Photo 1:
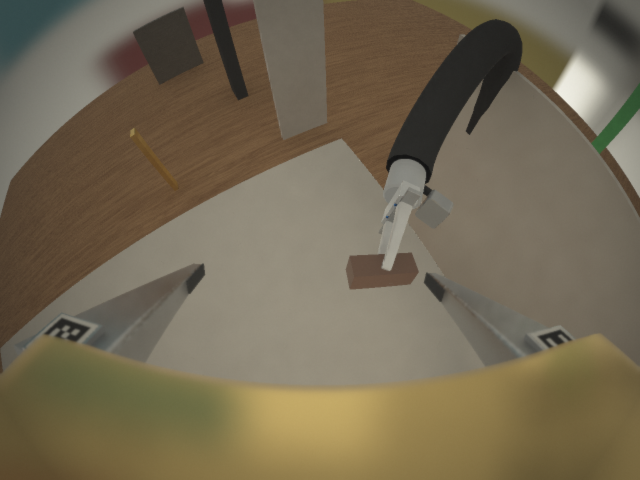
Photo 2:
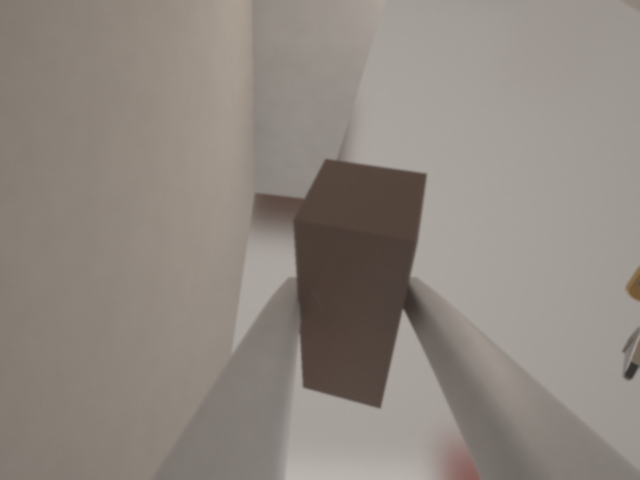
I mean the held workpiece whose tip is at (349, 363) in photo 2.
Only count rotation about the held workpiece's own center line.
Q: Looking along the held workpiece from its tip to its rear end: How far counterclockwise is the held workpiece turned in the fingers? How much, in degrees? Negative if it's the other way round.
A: 16
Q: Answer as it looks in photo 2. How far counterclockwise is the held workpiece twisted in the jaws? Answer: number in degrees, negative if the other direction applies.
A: -16
